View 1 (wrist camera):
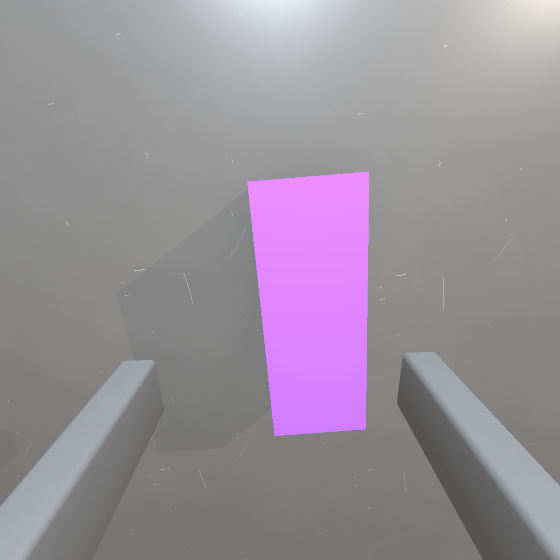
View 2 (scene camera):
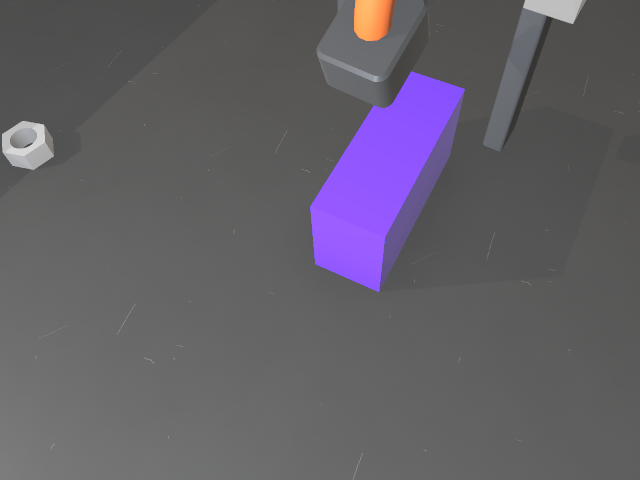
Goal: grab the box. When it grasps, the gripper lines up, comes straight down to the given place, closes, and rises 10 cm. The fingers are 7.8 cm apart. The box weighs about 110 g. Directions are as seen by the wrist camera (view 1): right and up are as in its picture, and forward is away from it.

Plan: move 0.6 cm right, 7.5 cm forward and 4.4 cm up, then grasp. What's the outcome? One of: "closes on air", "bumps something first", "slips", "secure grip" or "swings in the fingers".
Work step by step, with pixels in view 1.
Open fingertips: (223, 263) and (357, 260)
Their height above the table: 2.7 cm
Way in: clear.
The fingers overlap it by 4.4 cm from their tips.
Width at the pads: 5.0 cm
Once gripped, the pads press on it about 5° from head-on.
Weight: about 110 g
Center of mass: (307, 295), 1.8 cm horizontally from the middle of where it's gripped
The pads can hold that.
Answer: secure grip

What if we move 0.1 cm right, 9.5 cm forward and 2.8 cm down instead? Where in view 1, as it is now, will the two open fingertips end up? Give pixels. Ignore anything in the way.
(221, 376) and (342, 373)

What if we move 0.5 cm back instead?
(155, 389) and (403, 382)

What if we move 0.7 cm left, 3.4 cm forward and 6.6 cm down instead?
(176, 505) and (351, 499)

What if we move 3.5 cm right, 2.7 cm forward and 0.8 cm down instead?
(270, 380) and (455, 375)

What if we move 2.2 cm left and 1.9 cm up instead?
(95, 328) and (331, 321)

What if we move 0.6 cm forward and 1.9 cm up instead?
(168, 322) and (390, 316)

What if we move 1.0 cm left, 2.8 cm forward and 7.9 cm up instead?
(163, 175) and (347, 171)

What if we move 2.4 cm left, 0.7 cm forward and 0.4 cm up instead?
(102, 365) and (322, 359)
